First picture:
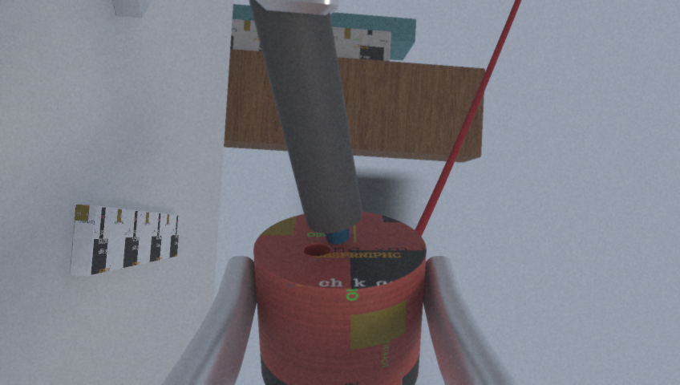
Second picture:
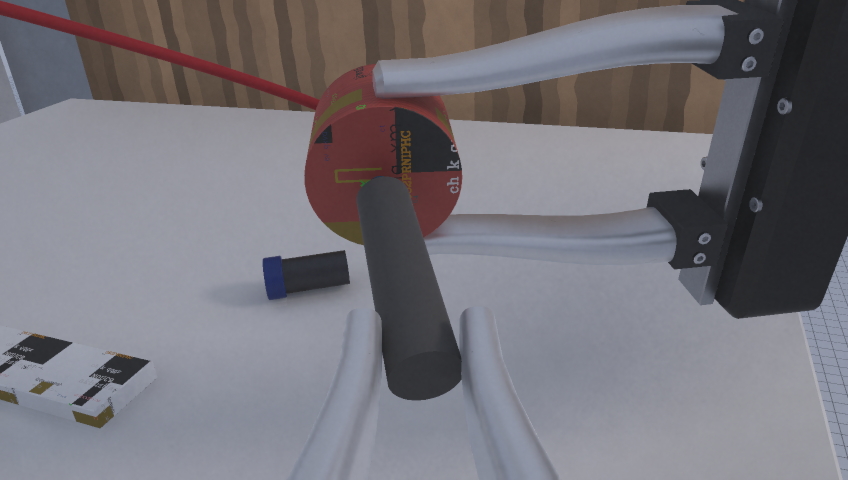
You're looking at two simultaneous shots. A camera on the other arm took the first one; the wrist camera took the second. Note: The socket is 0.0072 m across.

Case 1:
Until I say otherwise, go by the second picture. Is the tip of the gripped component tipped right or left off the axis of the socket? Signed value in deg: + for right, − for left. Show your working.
Tip at (379, 184)
50 mm back along its center line: (409, 308)
If it were straight, that would be at (383, 282)
The difference has a component of 25.3 px right
At about 4.23 px/mm, that's 25.3 / 4.23 = 6.0 mm
Its tail end leans asin(6.0 / 50) = 7° that way, so its tip points left
Final answer: -7
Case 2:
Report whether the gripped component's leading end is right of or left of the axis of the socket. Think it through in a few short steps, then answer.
Tip at (379, 184), socket at (395, 199)
Gap along the axis ≈ 1.2 mm
Pushed straight in, it lands at (379, 182)
Its miss has a component of 15.3 px left
Scale that way ≈ 3.33 px/mm
Offset = 15.3 / 3.33 = 4.6 mm
Final answer: Left
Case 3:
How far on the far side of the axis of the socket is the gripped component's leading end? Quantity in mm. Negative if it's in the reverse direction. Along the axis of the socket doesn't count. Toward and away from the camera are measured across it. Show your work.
The second picture: tip at (379, 184), socket at (395, 199)
The first picture: tip at (338, 237), socket at (317, 249)
Let g be the gap along the axis, d the offset away from the second picture's camera, and s the offset to the right in the second picture
s ≈ -4.6 mm
In the second picture it looks -4.6 mm out along the axis: 0.47 g + 0.88 d + 0.02 s = -4.6
In the first picture it looks 3.1 mm out along the axis: 0.89 g + 0.02 d - 0.46 s = 3.1
Solving: g = 1.2 mm, d = -5.8 mm
Final answer: -5.8
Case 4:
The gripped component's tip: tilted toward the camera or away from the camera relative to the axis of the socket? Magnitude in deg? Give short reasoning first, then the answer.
If it were straight, the gripped component would be seen about 27° from end-on
It's seen about 38° from end-on
Its tail end leans 38 - 27 = 11° away from the camera, so its tip points toward the camera
Final answer: Toward, 11°
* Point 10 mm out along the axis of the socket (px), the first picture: (316, 214)
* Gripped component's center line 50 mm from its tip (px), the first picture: (301, 58)
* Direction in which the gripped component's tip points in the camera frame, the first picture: [0.17, 0.87, 0.47]
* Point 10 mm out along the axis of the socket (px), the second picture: (397, 215)
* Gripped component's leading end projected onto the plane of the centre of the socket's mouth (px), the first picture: (338, 241)
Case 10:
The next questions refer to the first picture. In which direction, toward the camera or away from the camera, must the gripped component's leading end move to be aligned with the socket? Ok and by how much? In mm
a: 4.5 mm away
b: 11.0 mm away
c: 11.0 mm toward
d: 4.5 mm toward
d
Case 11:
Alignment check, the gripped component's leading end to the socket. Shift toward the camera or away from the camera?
Toward
